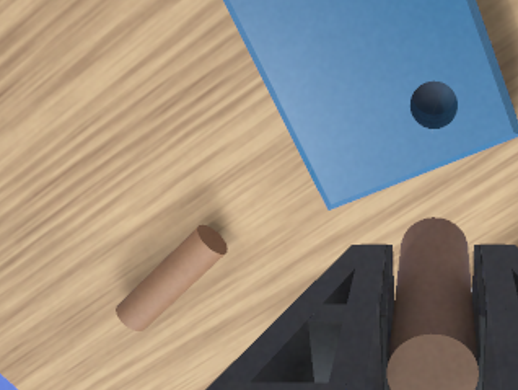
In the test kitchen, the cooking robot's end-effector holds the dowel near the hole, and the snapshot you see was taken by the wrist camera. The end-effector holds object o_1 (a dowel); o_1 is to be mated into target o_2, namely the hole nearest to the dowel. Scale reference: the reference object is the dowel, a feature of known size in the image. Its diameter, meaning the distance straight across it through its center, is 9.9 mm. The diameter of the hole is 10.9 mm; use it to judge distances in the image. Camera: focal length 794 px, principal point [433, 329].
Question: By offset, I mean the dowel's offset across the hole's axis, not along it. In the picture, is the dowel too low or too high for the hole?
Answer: It's too low in the picture.
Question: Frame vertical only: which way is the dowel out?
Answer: Toward the bottom
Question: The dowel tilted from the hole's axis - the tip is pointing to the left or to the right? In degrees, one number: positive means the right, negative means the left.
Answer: 0
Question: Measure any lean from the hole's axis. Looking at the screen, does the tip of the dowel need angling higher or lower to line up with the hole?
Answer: Higher
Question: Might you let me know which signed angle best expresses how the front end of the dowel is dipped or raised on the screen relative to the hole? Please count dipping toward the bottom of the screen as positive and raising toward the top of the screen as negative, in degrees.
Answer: +2°
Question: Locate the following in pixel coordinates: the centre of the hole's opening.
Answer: [433, 105]
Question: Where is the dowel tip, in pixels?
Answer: [434, 249]
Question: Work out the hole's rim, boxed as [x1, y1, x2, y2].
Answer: [410, 81, 457, 129]
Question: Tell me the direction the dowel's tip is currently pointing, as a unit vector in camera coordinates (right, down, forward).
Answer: [0.01, -0.47, 0.88]
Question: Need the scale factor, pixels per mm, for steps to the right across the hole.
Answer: 4.4
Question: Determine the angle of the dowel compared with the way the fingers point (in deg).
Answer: 6 deg
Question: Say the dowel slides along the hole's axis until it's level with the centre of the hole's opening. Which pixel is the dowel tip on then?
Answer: [433, 109]
